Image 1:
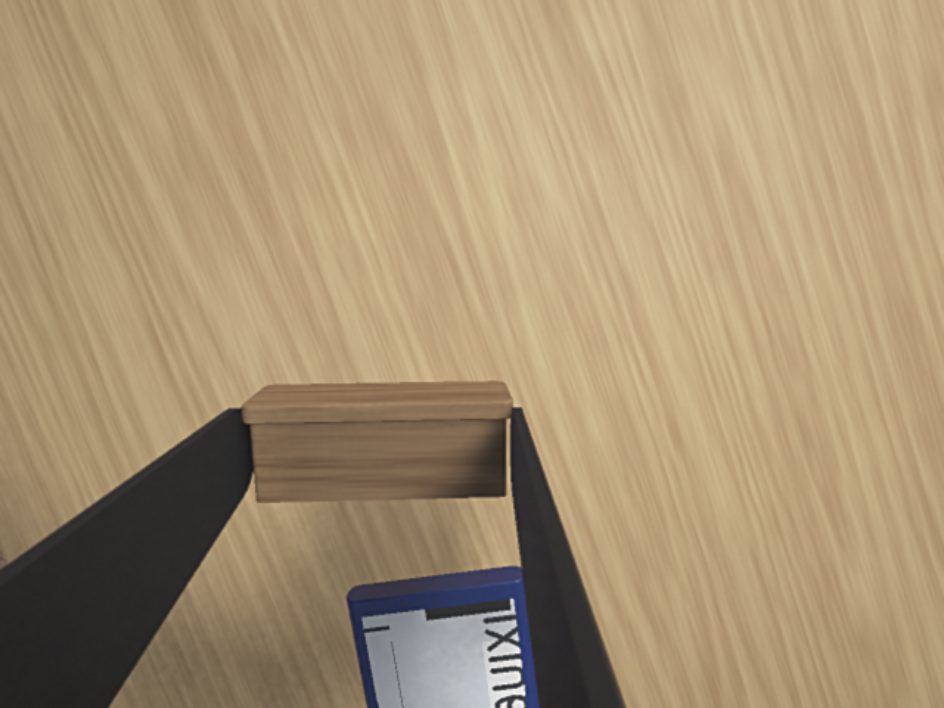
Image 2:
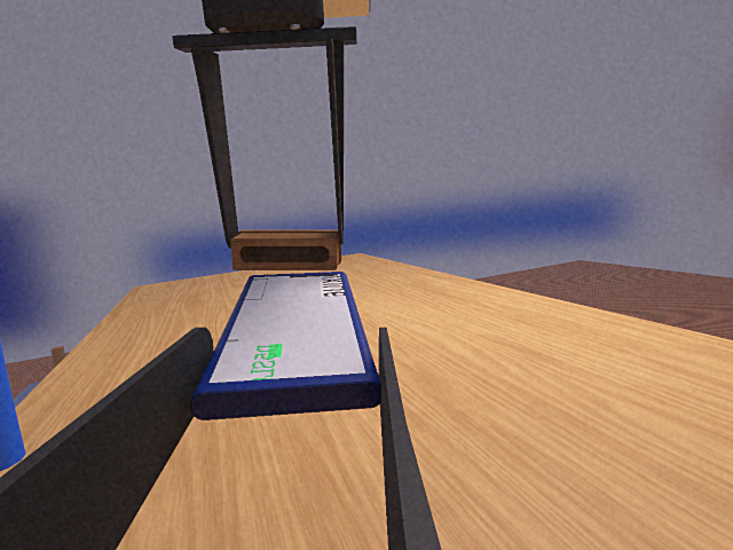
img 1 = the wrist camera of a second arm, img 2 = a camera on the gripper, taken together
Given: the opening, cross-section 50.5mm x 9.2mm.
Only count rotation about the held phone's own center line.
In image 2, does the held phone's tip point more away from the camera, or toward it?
away
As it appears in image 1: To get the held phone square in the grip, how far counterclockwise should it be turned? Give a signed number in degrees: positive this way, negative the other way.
1
